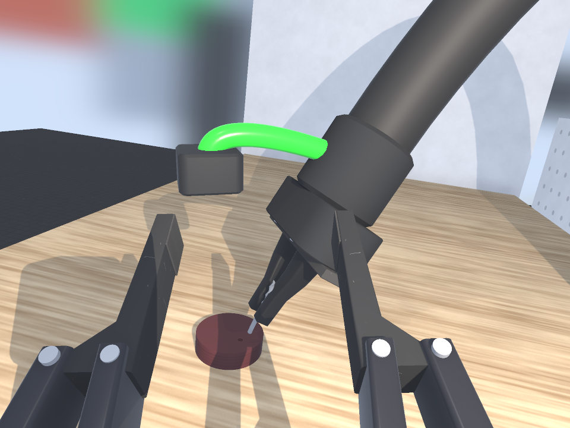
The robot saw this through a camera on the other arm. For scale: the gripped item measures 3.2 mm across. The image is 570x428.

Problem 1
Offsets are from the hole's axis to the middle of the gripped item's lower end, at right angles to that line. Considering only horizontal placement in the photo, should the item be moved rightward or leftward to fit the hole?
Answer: It should be moved leftward.
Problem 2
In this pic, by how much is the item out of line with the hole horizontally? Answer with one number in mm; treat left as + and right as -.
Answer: -6.2 mm
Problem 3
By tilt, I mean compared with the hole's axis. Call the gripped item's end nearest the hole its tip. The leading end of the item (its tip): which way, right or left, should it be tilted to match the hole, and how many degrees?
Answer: Right, 14°
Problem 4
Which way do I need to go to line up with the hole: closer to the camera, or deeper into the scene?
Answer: Deeper into the scene.
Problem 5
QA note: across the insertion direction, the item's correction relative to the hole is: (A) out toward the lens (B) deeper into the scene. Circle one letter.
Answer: B
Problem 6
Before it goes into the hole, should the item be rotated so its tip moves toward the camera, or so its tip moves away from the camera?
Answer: It should be rotated so its tip moves toward the camera.
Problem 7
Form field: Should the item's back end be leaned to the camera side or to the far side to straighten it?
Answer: The back end should be leaned 16° to the far side.
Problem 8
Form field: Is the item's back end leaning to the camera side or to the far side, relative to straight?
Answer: The back end leans 16° to the camera side.
